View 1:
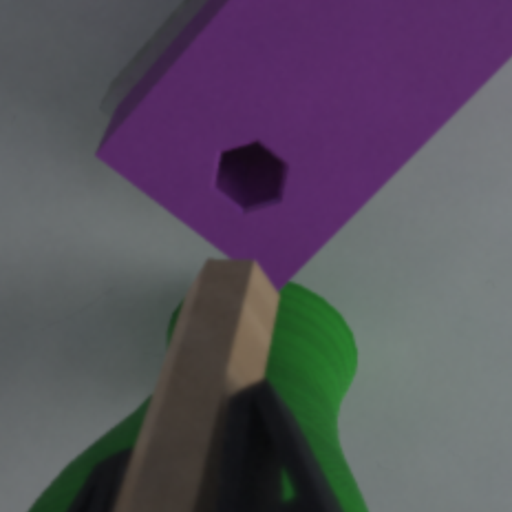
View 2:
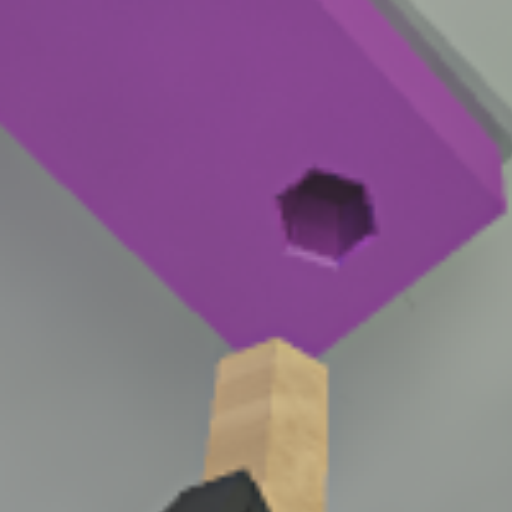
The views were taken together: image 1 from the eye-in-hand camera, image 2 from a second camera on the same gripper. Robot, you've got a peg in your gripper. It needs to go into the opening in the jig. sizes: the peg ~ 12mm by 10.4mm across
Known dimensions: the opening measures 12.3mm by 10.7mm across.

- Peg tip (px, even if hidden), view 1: (233, 290)
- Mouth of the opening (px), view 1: (249, 177)
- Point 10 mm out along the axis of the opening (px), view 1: (246, 203)
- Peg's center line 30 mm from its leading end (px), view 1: (192, 445)
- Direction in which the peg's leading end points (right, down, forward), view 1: [0.07, -0.49, 0.87]
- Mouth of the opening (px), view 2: (325, 218)
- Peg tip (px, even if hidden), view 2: (272, 385)
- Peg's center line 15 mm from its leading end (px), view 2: (264, 482)
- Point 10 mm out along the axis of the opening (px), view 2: (320, 252)
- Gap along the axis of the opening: 42.0 mm
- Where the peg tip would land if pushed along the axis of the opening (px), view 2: (304, 215)
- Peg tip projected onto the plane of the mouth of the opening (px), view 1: (249, 162)
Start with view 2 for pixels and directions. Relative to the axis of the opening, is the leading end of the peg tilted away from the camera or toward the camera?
Toward
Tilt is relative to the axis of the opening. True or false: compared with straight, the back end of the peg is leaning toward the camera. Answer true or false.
false
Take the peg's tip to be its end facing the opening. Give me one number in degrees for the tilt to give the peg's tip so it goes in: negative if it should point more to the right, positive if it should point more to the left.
-3.4°
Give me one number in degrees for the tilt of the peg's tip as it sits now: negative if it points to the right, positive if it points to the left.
+3.4°
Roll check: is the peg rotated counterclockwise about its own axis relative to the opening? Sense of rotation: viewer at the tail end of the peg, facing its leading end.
No
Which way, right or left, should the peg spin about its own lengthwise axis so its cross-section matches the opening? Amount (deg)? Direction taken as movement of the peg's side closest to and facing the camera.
Left, 17.6 degrees
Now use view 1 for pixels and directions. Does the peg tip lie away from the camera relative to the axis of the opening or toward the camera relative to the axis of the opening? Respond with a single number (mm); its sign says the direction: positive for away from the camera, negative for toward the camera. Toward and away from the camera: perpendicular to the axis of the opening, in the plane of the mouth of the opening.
-2.5
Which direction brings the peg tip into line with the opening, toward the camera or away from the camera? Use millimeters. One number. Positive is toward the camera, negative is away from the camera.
-2.5
